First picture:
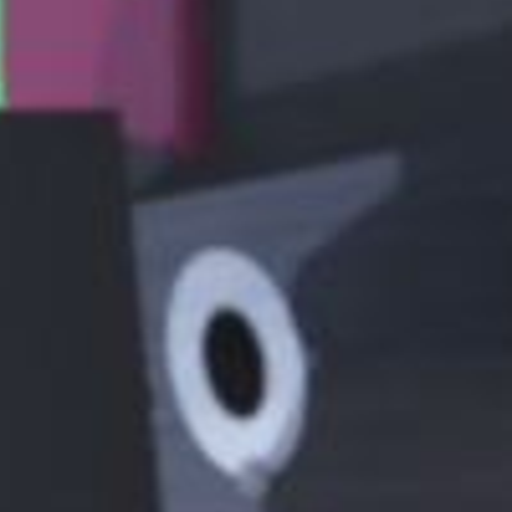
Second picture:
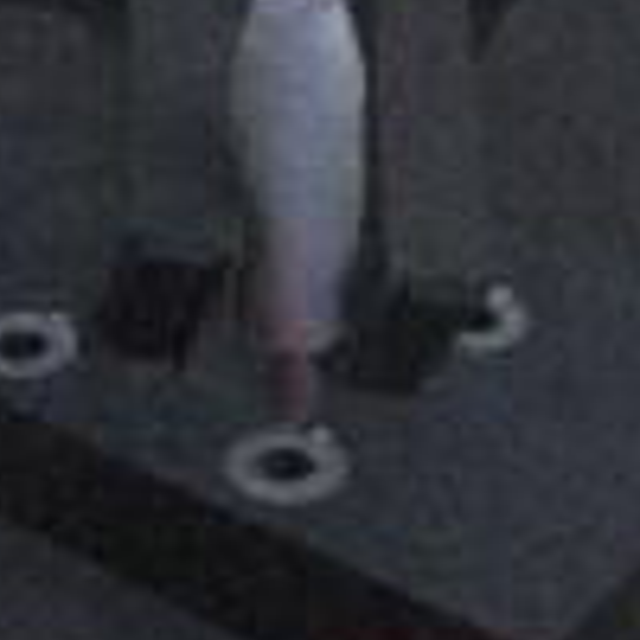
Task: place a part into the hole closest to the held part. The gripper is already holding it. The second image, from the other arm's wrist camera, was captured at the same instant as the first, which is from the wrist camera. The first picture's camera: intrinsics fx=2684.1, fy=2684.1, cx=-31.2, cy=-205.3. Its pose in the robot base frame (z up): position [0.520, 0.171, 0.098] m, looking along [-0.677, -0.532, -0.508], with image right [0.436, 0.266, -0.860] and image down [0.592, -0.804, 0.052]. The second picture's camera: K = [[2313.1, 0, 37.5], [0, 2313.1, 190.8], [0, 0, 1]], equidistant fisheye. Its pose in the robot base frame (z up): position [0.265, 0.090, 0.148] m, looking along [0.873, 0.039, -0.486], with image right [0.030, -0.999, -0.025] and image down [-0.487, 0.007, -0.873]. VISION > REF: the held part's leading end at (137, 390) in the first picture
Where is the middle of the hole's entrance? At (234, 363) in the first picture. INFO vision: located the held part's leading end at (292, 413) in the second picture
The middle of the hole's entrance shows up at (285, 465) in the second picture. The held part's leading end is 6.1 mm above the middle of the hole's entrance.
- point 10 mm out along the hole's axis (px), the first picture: (75, 394)
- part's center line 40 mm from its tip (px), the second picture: (298, 36)
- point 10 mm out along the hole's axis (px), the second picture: (288, 380)
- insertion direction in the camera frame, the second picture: [0.02, 0.87, 0.49]
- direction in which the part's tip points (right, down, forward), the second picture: [0.04, 0.87, 0.49]
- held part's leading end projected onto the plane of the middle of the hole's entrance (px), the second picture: (290, 464)
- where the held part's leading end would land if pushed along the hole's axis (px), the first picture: (232, 371)

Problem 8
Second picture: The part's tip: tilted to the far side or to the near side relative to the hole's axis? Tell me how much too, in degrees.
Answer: 0°

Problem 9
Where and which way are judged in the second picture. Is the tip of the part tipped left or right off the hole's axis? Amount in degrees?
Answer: right, 1°

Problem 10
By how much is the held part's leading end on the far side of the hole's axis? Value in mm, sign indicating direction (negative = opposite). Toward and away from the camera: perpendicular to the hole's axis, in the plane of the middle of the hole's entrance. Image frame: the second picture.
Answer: 0
